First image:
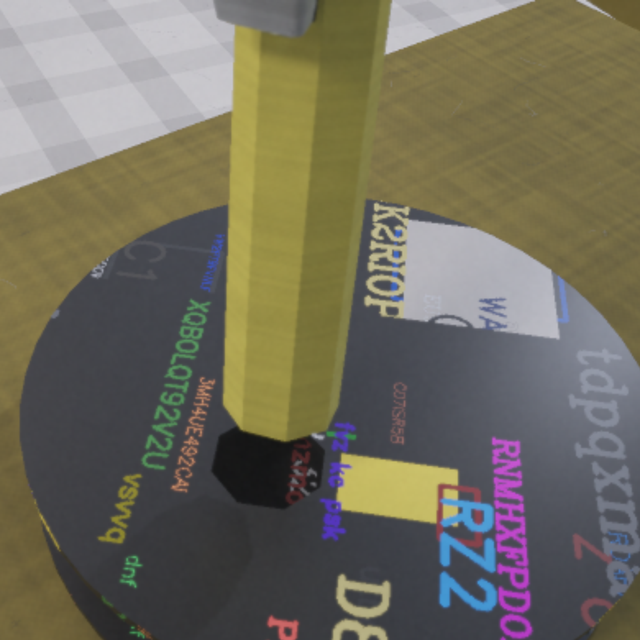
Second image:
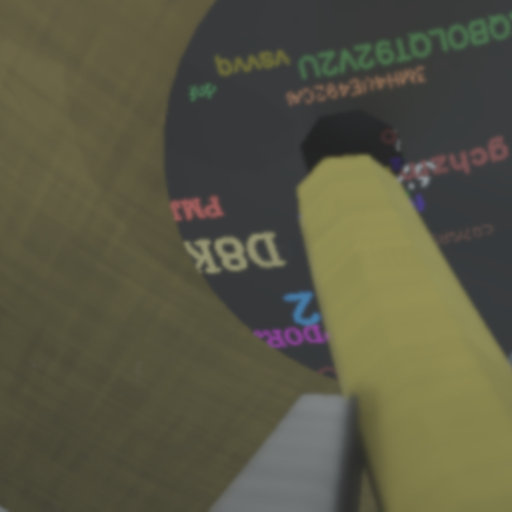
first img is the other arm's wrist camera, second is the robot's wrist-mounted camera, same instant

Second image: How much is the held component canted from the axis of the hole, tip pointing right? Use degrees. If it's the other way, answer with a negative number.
-12
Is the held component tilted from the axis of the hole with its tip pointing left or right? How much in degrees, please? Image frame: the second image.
left, 12°
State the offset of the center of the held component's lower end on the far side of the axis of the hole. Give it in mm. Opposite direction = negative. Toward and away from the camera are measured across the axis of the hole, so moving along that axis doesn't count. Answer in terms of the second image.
1
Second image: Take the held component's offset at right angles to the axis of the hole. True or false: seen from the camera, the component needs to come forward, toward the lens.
True
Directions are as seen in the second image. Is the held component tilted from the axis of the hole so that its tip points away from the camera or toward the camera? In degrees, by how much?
away, 6°
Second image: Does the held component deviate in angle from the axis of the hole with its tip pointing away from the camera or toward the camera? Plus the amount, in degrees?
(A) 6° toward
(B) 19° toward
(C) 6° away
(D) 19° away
C
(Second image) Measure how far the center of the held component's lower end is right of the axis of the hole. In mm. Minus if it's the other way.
0
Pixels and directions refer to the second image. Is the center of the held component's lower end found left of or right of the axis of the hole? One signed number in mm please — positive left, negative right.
0
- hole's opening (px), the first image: [268, 460]
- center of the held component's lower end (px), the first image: [281, 404]
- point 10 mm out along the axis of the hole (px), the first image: [271, 424]
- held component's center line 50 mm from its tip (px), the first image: [308, 74]
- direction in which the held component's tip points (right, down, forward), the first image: [-0.05, 0.80, 0.60]
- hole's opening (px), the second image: [352, 157]
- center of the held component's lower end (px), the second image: [349, 201]
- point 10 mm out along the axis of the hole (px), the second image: [349, 181]
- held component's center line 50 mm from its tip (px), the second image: [422, 380]
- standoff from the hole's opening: 15 mm
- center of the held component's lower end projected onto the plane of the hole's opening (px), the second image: [354, 162]
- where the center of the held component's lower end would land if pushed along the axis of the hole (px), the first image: [275, 461]
